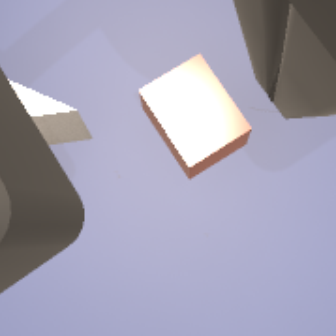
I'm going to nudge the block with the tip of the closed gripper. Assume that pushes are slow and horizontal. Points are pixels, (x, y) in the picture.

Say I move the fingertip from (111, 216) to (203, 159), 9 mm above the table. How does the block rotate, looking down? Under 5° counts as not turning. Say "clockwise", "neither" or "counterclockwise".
counterclockwise

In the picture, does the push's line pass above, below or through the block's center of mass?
Below it

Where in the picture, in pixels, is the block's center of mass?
(194, 118)

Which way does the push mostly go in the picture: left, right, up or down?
right
